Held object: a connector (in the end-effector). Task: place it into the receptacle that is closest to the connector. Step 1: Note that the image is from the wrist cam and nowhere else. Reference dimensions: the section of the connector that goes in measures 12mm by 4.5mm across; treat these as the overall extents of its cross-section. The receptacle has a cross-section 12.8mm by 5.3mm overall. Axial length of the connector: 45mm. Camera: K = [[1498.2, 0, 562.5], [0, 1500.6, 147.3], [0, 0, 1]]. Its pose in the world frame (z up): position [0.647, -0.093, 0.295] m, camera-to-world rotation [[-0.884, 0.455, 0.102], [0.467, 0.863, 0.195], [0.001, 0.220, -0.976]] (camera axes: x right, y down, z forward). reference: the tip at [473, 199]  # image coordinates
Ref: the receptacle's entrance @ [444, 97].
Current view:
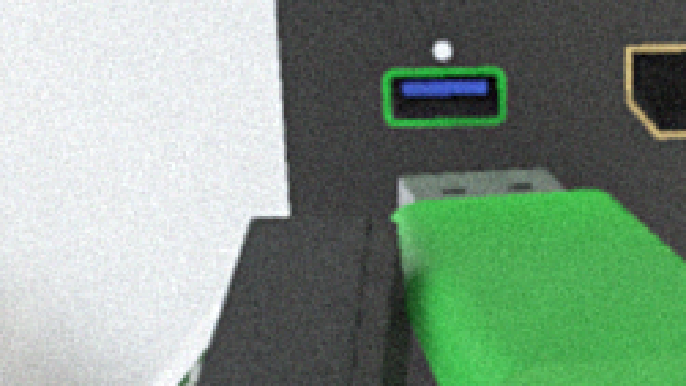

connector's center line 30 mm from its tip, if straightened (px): [444, 323]

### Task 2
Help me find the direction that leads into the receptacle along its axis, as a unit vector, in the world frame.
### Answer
[0.00, 0.00, -1.00]

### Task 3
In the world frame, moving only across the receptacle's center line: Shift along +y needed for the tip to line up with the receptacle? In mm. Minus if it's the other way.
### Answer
-1.3
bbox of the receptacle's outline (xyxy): [388, 73, 500, 120]
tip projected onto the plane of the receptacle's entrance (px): [500, 80]

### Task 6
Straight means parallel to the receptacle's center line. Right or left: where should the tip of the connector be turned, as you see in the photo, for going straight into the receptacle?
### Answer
right

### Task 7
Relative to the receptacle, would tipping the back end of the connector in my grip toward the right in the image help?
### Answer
No

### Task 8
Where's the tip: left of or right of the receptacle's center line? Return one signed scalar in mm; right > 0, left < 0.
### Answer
6.5

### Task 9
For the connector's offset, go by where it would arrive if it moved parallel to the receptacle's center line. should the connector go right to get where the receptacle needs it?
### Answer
no

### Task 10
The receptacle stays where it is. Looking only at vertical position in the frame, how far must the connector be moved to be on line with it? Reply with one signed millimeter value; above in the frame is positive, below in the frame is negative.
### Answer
-2.0 mm

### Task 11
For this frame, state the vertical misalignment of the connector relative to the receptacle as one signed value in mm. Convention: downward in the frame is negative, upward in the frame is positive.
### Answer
+2.0 mm

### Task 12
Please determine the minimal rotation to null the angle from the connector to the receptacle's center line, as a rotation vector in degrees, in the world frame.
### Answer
[7, 13, 0]

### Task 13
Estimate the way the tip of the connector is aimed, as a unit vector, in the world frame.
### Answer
[0.22, -0.12, -0.97]
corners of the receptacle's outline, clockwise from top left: [388, 75], [498, 73], [500, 118], [390, 120]
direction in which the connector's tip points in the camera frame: [-0.25, -0.22, 0.94]

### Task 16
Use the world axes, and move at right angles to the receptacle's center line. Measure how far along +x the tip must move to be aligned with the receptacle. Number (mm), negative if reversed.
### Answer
6.6
